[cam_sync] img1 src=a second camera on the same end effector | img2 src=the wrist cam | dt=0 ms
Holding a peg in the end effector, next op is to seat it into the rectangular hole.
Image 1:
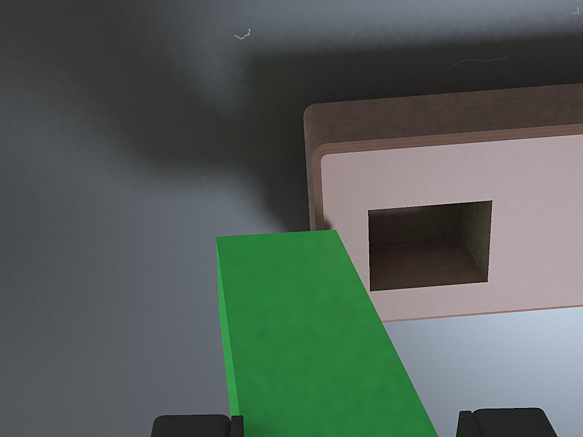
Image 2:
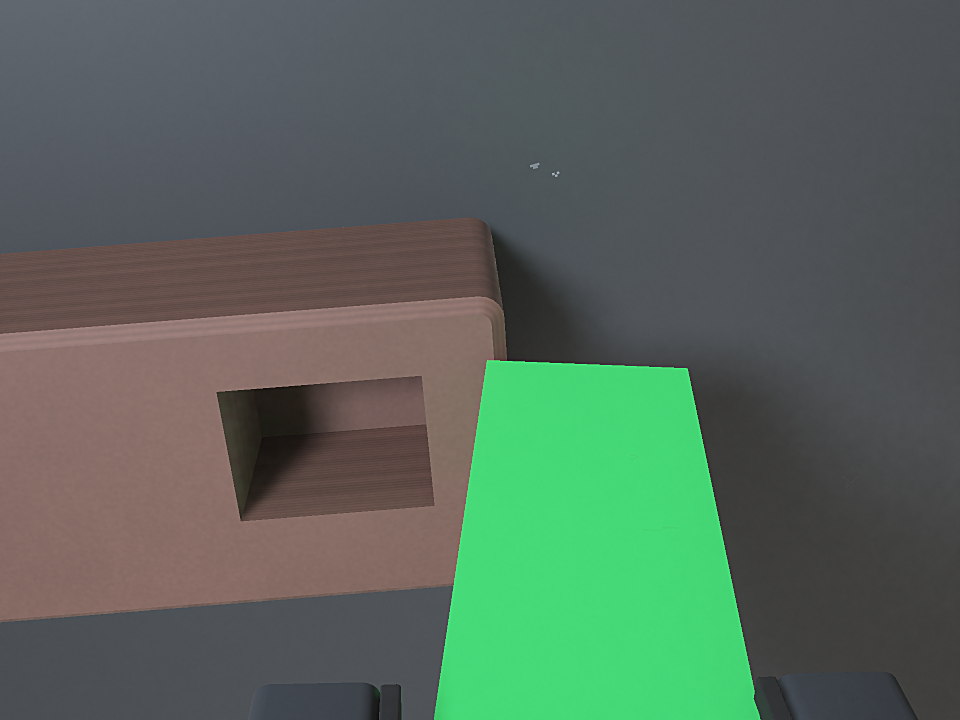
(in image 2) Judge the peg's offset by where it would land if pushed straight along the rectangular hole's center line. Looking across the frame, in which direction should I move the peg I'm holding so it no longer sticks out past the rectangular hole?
To the left.

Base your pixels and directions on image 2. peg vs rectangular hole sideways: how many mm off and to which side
31 mm, right

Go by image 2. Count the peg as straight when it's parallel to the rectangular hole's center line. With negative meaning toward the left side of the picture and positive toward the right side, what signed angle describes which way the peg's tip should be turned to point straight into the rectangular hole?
-6°

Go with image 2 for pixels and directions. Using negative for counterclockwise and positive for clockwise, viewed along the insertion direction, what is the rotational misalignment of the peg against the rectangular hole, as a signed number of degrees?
+4°

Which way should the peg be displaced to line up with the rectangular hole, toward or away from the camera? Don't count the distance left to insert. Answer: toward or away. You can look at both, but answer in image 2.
away

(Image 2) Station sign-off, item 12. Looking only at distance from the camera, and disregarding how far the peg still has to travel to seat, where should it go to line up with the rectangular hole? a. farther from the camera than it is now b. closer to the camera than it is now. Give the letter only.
a

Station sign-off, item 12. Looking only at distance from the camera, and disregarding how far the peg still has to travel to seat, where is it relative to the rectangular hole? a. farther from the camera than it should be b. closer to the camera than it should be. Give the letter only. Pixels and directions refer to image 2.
b
